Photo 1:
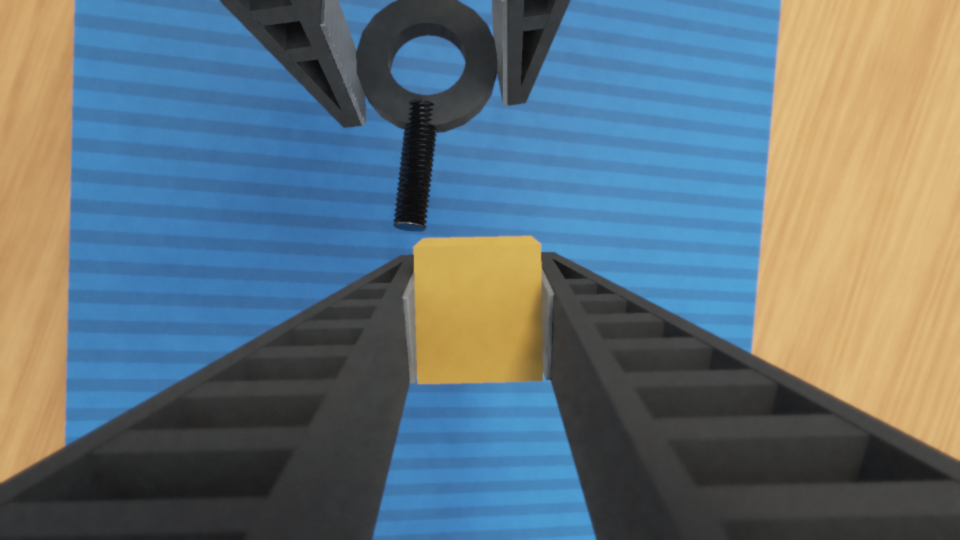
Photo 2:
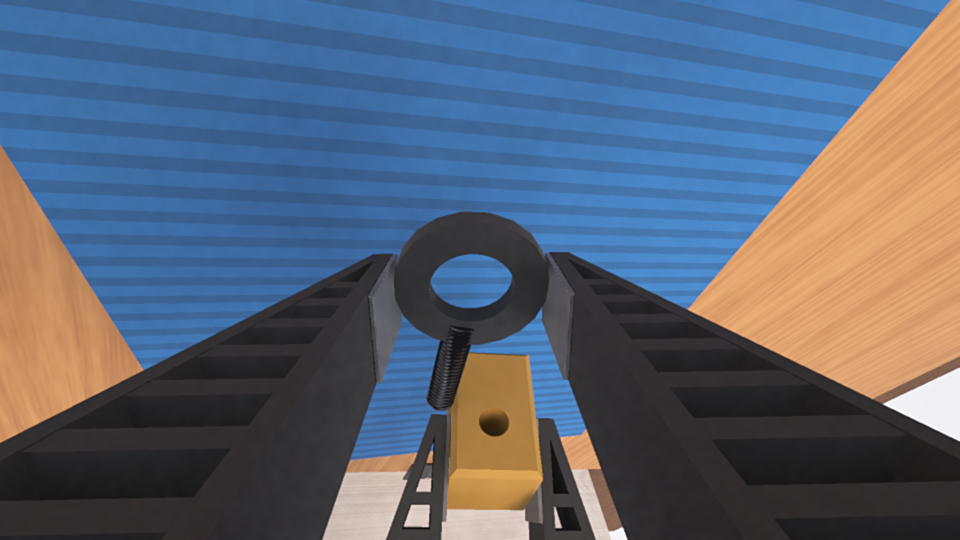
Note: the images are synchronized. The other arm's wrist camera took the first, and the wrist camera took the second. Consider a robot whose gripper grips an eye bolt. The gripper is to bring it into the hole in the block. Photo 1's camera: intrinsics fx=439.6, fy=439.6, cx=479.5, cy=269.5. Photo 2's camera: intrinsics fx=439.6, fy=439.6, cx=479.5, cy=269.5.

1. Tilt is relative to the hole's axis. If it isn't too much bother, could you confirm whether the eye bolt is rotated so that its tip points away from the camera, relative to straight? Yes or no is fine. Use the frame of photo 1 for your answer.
No

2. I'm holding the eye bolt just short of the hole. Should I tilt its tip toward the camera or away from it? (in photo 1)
Away from the camera.

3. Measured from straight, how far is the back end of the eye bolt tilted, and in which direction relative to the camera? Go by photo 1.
10°, away from the camera

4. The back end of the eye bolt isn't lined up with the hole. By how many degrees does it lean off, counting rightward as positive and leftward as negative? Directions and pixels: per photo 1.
+7°

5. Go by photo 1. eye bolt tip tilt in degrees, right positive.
-7

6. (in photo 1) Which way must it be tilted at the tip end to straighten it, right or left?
right

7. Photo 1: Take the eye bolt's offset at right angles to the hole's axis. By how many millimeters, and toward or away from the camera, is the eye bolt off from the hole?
6 mm away from the camera.

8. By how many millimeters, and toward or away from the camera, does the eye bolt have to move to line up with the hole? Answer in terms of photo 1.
6 mm toward the camera.

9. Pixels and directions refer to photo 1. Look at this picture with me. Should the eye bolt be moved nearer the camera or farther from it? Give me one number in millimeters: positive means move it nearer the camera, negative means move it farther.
+6 mm

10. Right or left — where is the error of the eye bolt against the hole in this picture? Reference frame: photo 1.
Left
